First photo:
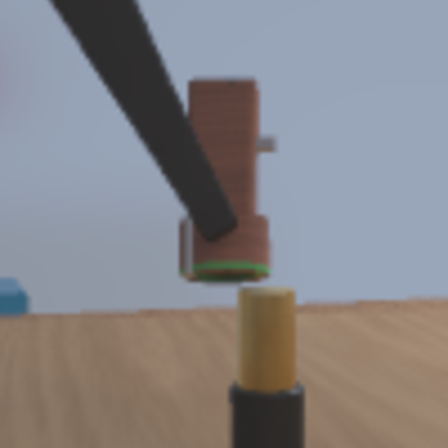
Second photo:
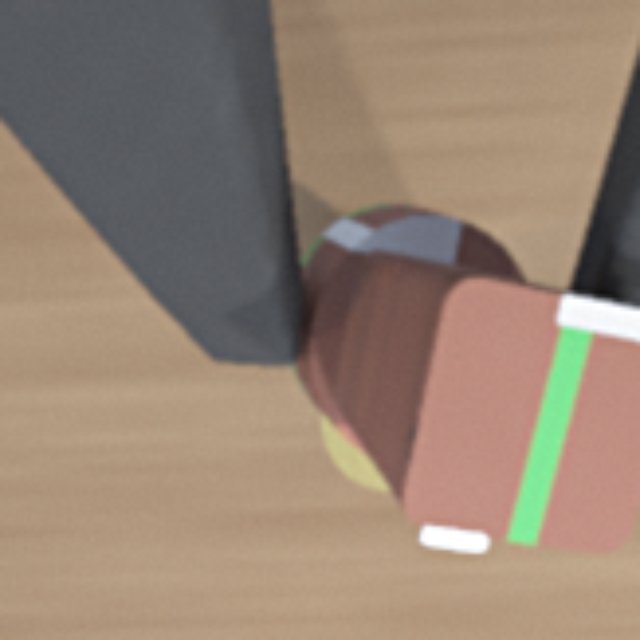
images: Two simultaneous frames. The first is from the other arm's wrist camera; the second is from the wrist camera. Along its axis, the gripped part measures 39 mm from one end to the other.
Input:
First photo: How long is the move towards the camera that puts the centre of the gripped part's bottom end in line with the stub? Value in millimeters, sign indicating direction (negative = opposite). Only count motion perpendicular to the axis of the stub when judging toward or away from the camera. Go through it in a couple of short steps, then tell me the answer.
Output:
Leading end at (225, 277), stub at (266, 289)
Gap along the axis ≈ 2.5 mm
Pushed straight on, it lands at (225, 289)
Its miss has a component of 0.4 px towards the camera
Scale that way ≈ 0.61 px/mm
Offset = 0.4 / 0.61 = 0.7 mm
Answer: -0.7
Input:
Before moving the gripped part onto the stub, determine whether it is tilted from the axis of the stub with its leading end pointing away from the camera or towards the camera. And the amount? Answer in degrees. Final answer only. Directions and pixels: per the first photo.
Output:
towards, 16 deg
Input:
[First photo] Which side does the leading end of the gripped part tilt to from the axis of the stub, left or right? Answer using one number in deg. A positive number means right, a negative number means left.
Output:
1
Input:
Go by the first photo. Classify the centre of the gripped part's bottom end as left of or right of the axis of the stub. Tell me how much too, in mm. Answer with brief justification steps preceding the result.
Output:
Leading end at (225, 277), stub at (266, 289)
Gap along the axis ≈ 2.5 mm
Pushed straight on, it lands at (225, 289)
Its miss has a component of 41.4 px left
Scale that way ≈ 4.95 px/mm
Offset = 41.4 / 4.95 = 8.4 mm
Answer: left, 8.4 mm
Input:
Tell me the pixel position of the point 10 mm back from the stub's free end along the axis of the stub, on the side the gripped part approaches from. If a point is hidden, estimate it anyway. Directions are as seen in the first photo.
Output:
(267, 240)
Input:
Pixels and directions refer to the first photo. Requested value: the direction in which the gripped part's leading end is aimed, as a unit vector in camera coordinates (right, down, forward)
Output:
[0.04, 0.99, -0.17]
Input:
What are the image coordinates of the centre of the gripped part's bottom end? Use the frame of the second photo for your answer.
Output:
(390, 325)
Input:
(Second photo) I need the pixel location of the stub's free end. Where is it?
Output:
(387, 423)
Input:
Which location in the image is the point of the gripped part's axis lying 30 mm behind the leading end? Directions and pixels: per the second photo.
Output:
(496, 394)
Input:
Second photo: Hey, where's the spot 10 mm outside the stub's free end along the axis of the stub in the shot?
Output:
(382, 447)
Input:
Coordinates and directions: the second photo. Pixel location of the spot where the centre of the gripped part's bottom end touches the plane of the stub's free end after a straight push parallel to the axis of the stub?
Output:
(391, 321)
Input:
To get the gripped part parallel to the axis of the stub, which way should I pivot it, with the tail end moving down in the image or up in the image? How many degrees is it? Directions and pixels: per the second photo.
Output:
up, 1 deg
